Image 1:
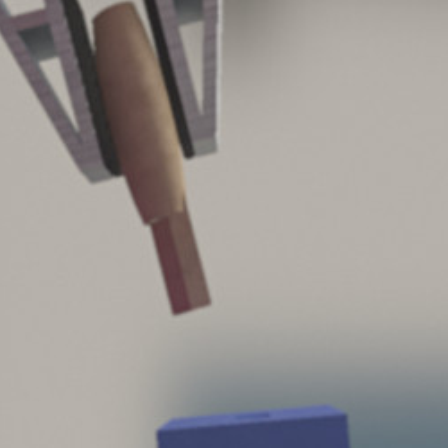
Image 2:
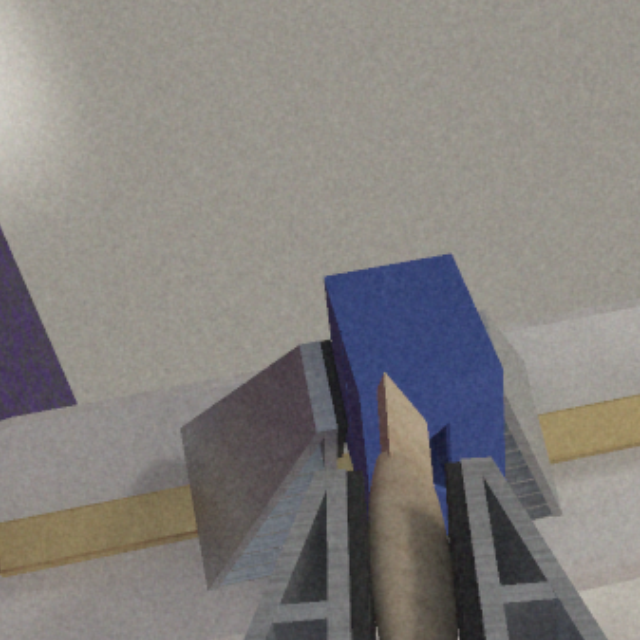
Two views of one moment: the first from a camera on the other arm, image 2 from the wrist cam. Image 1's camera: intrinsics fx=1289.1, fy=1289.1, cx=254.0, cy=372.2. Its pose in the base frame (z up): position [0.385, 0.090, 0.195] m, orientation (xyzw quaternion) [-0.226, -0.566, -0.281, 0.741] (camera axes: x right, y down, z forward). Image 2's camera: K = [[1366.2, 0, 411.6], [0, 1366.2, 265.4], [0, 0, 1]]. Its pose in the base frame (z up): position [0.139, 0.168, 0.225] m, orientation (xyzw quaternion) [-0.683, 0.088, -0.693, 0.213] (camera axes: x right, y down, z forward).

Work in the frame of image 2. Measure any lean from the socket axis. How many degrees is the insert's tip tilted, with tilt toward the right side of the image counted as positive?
9°
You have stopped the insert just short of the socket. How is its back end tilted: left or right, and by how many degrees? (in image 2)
Left, 9°
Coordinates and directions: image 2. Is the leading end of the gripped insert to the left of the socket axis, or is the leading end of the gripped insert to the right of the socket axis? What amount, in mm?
2 mm left
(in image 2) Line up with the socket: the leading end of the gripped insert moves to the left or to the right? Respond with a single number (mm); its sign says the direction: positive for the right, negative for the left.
2
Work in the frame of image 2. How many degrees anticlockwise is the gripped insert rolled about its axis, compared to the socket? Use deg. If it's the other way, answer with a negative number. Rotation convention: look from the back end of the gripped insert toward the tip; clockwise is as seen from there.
28
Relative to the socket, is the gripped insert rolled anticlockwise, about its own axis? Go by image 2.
yes
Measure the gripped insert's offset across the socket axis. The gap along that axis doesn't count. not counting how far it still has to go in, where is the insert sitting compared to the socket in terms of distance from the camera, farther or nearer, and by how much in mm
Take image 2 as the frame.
nearer, 22 mm
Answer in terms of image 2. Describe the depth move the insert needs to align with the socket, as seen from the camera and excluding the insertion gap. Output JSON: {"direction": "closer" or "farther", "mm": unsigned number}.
{"direction": "farther", "mm": 22}
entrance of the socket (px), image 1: (250, 416)
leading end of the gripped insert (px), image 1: (189, 311)
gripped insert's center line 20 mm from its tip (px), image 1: (144, 136)
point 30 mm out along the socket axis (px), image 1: (223, 102)
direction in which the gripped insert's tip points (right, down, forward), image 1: [0.25, 0.97, 0.03]
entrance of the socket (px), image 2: (437, 462)
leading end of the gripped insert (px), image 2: (398, 399)
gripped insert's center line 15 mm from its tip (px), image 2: (407, 510)
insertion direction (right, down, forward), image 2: [-0.22, -0.56, 0.80]
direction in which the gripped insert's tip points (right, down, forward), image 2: [-0.06, -0.60, 0.80]
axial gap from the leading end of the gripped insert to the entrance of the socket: 11 mm
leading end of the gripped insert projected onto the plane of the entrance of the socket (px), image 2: (375, 332)
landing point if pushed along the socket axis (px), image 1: (198, 413)
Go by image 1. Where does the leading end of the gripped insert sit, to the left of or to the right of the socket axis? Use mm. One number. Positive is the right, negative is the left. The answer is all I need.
-5
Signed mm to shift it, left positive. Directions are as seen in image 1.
-5 mm
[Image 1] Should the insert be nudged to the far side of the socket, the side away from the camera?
No
